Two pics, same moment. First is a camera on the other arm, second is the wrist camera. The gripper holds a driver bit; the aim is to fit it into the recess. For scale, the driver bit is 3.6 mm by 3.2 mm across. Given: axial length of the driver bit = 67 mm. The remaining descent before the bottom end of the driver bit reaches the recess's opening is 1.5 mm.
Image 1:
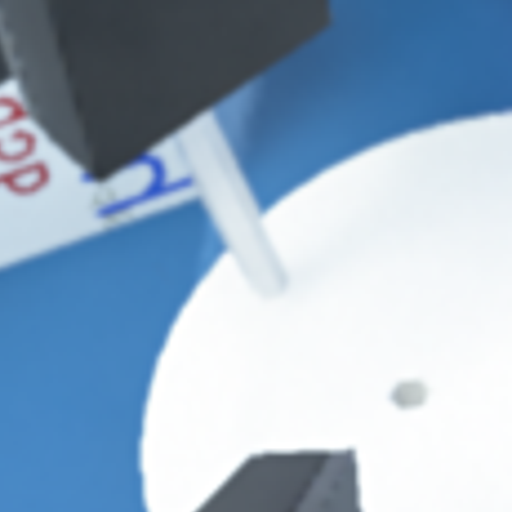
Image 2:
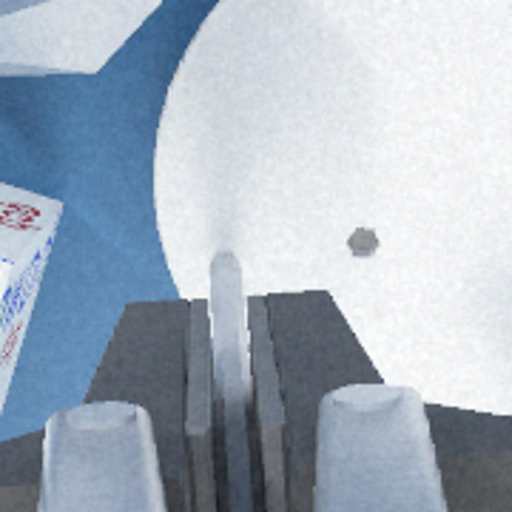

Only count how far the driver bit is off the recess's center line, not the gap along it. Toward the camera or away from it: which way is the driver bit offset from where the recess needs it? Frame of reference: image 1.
Away

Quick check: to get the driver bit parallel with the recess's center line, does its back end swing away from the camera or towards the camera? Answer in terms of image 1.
away

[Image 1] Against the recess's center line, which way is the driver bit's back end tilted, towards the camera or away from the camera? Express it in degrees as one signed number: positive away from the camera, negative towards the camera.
-6.6

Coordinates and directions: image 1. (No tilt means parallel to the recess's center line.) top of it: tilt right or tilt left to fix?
right

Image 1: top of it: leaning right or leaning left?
left

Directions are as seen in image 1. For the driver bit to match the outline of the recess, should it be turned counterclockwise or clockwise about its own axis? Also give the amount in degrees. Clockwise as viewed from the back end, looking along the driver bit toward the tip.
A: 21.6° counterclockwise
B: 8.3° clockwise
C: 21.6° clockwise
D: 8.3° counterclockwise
B

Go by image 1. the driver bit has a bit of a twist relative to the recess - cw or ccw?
ccw
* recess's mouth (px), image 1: (409, 392)
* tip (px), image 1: (270, 285)
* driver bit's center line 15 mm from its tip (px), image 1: (224, 193)
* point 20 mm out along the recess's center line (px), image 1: (374, 244)
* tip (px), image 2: (224, 263)
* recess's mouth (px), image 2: (363, 243)
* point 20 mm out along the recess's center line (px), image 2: (370, 281)
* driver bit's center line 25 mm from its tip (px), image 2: (230, 344)
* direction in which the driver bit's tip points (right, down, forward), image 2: [-0.04, -0.32, 0.95]
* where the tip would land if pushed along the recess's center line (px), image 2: (225, 261)
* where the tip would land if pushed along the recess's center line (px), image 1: (273, 296)

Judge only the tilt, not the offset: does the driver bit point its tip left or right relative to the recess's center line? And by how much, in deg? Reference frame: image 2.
4.1° left
